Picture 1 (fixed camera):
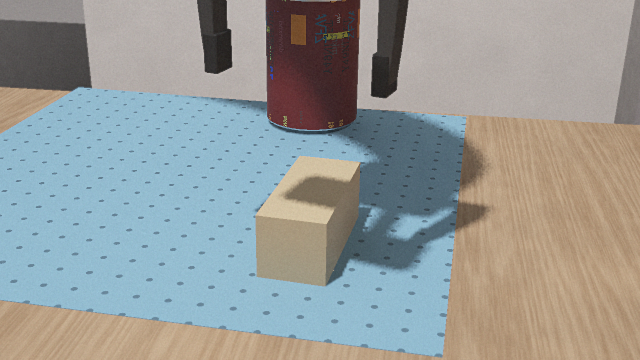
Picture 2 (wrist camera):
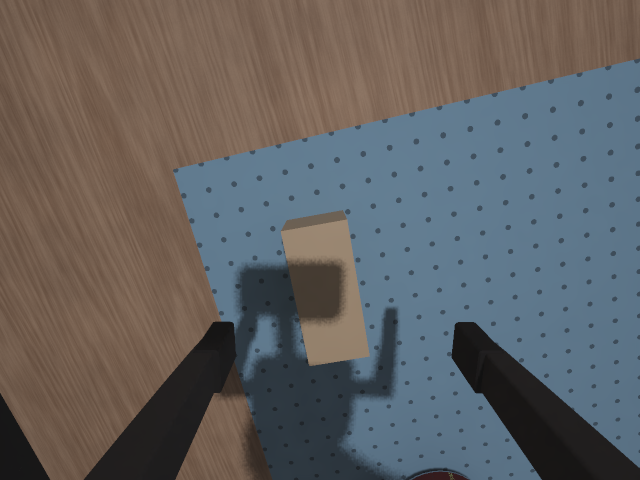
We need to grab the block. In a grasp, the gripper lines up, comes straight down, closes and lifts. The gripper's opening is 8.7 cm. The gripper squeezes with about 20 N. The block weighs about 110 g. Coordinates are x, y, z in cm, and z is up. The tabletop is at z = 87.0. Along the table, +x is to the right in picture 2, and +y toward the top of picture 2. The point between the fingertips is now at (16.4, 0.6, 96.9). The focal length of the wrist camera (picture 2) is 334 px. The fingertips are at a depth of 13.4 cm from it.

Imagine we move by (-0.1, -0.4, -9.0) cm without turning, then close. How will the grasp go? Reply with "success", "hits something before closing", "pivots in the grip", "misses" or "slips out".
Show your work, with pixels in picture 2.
Open fingertips: (267, 274) and (398, 275)
Their height above the table: 0.9 cm
Way in: clear.
The fingers overlap it by 2.8 cm from their tips.
Width at the pads: 3.9 cm
Once gripped, the pads press on it about 5° from head-on.
Weight: about 110 g
Center of mass: (326, 285), 0.4 cm horizontally from the middle of where it's gripped
The pads can hold that.
Answer: success
